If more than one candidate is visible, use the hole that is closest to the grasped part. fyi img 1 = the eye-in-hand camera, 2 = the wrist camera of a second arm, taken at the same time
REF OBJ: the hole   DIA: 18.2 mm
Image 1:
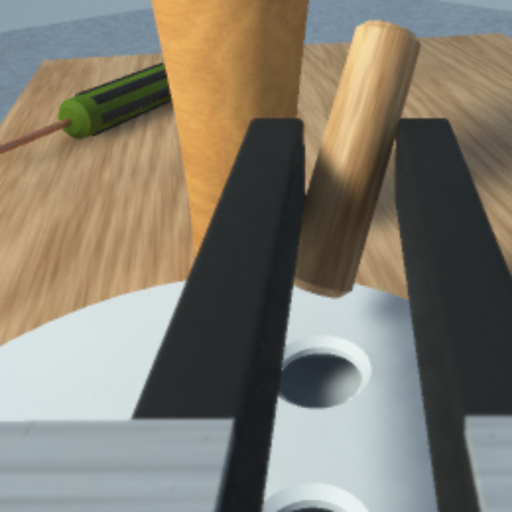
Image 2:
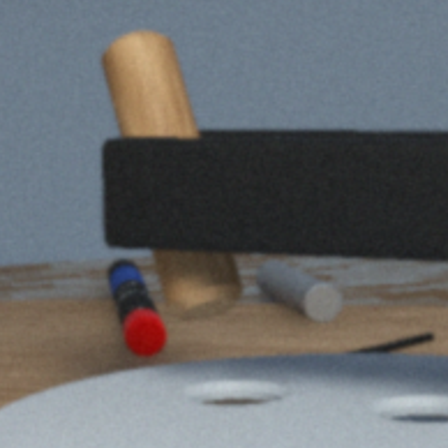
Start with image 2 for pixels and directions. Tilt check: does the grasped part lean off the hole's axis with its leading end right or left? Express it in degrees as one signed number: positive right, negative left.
+14.2
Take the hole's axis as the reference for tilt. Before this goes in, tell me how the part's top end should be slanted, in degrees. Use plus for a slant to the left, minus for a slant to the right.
-14.2°
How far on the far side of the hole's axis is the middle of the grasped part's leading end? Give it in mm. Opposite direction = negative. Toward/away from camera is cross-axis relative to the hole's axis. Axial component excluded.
+1
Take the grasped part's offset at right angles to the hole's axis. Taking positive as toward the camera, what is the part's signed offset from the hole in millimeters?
-1 mm
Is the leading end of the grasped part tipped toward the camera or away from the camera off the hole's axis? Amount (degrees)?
26.5° toward
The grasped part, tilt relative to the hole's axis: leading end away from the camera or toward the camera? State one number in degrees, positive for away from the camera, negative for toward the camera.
-26.5
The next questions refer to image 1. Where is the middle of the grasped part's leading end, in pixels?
(315, 289)
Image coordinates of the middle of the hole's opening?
(319, 369)
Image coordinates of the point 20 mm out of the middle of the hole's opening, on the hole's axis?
(318, 286)
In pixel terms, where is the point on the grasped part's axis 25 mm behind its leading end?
(348, 174)
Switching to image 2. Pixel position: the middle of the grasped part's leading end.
(208, 310)
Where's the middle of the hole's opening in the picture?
(235, 392)
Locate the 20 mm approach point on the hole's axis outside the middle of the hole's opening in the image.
(234, 289)
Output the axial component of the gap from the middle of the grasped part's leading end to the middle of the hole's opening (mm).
16
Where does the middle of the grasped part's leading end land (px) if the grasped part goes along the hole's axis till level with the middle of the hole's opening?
(209, 391)
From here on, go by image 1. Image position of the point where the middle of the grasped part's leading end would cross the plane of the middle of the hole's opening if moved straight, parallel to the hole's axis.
(316, 353)
